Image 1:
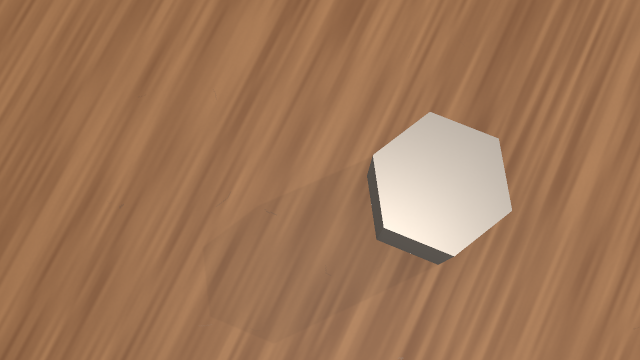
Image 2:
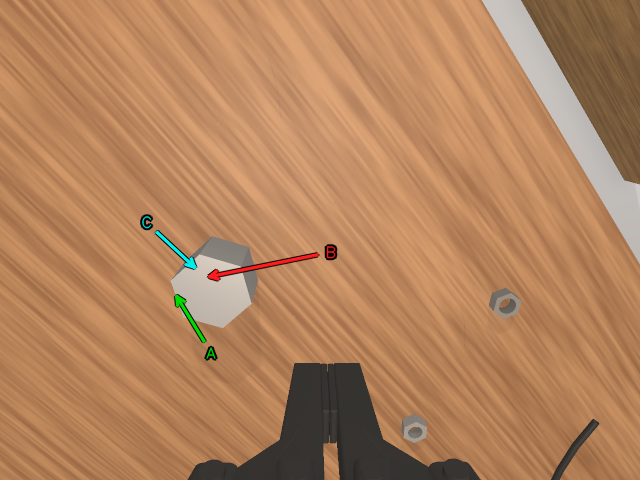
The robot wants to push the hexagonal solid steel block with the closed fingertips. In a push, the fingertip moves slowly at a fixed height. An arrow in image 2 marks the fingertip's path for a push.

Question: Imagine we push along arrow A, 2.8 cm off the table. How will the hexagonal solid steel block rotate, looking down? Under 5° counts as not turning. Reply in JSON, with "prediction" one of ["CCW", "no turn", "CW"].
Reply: {"prediction": "CW"}
